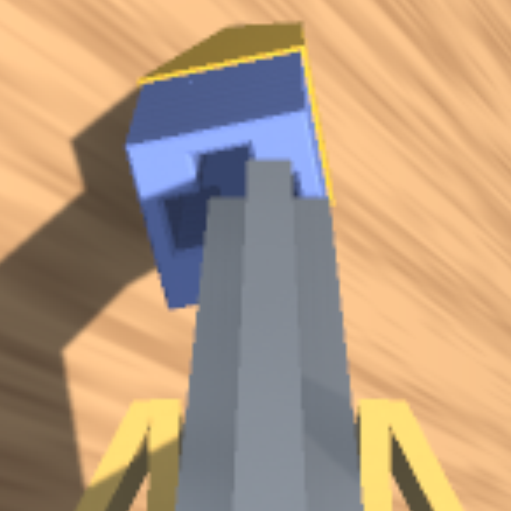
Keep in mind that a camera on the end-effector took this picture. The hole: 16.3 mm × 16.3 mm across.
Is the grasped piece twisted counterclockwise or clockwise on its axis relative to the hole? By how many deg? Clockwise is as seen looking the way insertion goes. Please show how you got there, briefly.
Across its tip, its midline runs from (215, 215) to (323, 215)
Matched to the hole, that would run from (216, 225) to (322, 205)
So it's rolled about 12° clockwise
Final answer: 12° clockwise
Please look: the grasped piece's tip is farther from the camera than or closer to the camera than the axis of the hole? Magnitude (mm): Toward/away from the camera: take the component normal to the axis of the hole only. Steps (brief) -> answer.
Tip at (269, 215), hole at (233, 215)
Gap along the axis ≈ 0.1 mm
Pushed straight in, it lands at (269, 215)
Its miss has a component of 1.2 px closer to the camera
Scale that way ≈ 7.7 px/mm
Offset = 1.2 / 7.7 = 0.2 mm
Final answer: 0.2 mm closer
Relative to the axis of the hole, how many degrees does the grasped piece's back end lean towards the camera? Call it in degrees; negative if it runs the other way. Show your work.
If it were straight, the grasped piece would be seen about 21° from end-on
It's seen about 21° from end-on
Its back end leans 21 - 21 = 0°
Final answer: 0
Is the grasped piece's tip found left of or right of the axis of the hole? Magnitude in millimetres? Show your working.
Tip at (269, 215), hole at (233, 215)
Gap along the axis ≈ 0.1 mm
Pushed straight in, it lands at (269, 215)
Its miss has a component of 35.6 px right
Scale that way ≈ 8.12 px/mm
Offset = 35.6 / 8.12 = 4.4 mm
Final answer: 4.4 mm right
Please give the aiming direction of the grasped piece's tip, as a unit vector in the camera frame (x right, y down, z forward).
[0.00, -0.51, 0.86]
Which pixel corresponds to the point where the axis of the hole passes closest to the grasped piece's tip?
(233, 215)
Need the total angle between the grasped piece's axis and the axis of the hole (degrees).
0
